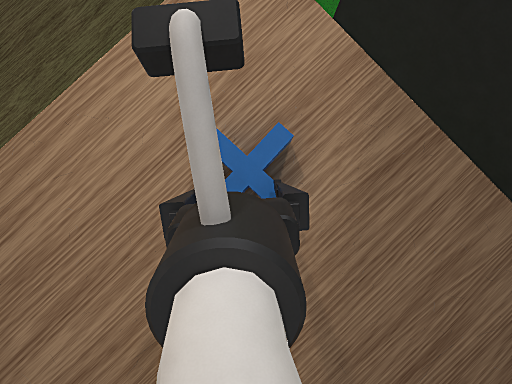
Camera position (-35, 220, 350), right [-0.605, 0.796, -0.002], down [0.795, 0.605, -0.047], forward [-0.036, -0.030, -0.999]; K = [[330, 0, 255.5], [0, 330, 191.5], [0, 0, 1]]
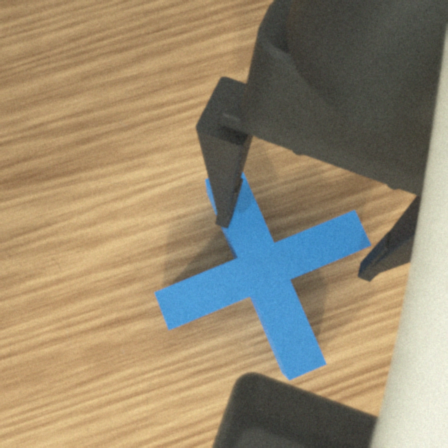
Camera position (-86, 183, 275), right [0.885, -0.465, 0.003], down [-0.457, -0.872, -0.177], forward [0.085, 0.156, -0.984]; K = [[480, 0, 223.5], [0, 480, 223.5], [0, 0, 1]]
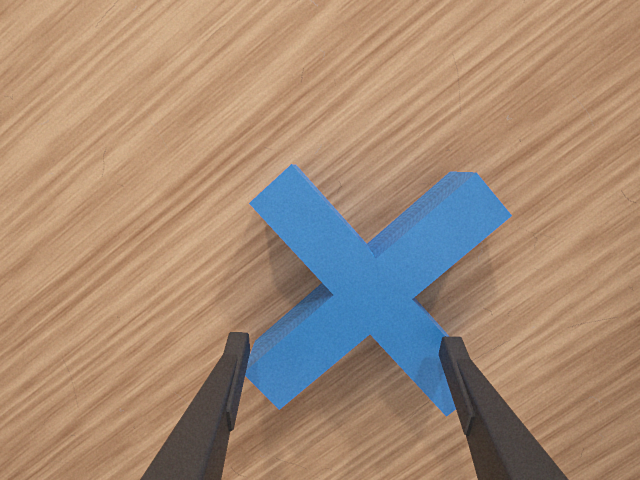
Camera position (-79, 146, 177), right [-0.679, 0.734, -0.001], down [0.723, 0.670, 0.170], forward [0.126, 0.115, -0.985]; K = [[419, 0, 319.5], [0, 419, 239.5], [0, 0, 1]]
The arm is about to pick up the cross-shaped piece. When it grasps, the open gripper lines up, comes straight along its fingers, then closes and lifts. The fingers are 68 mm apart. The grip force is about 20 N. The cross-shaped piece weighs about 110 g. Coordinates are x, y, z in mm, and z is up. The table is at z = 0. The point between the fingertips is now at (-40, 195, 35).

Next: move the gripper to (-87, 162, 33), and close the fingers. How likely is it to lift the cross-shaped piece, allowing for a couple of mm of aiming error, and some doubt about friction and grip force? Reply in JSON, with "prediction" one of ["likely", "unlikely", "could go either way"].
{"prediction": "unlikely"}
